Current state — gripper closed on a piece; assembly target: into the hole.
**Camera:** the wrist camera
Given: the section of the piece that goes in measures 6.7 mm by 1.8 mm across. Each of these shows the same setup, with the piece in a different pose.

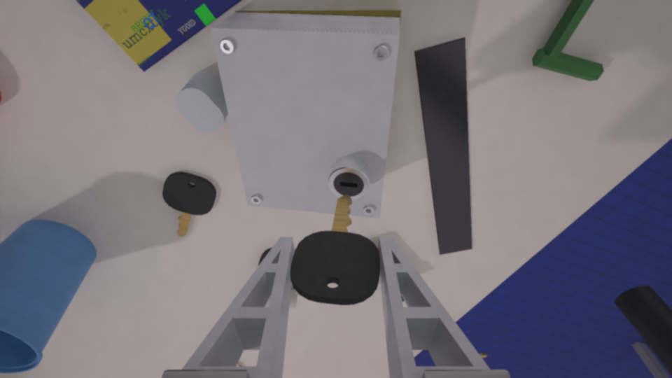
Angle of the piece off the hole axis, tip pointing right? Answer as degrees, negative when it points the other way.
-1
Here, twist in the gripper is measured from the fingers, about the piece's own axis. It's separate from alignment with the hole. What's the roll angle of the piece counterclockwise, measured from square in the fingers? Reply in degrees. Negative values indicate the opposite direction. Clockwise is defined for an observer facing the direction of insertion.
-1
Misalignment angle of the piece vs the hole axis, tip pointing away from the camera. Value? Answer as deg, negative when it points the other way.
+3
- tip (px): (346, 196)
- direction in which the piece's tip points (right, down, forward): [0.12, -0.58, 0.81]
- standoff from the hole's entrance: 6 mm

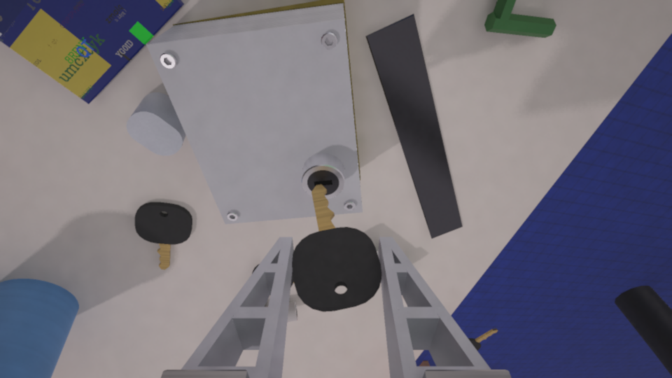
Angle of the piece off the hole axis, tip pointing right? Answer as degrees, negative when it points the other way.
-11
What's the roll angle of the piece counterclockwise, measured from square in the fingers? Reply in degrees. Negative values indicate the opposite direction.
+4
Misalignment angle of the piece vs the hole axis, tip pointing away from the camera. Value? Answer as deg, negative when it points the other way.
-8
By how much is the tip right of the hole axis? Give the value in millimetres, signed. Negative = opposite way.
-2
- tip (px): (319, 186)
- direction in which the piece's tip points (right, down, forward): [-0.18, -0.72, 0.67]
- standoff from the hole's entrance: 2 mm

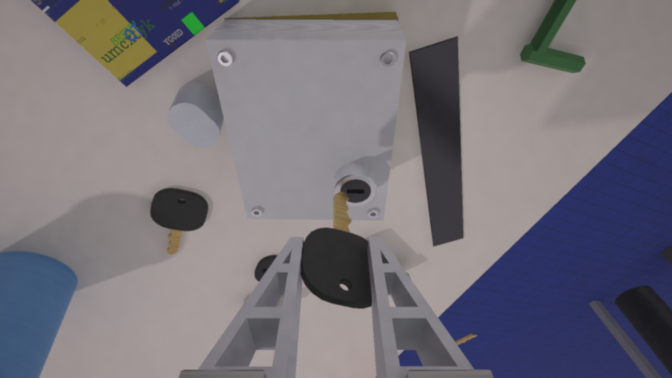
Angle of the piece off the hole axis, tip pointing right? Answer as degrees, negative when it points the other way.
-1
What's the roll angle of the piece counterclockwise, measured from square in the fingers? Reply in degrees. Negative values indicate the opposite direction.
-21
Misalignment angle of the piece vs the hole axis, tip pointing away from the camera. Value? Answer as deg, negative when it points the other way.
+2
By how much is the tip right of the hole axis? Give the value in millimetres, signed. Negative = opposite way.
-5
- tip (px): (342, 193)
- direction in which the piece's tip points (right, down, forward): [0.00, -0.62, 0.78]
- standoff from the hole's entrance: 3 mm
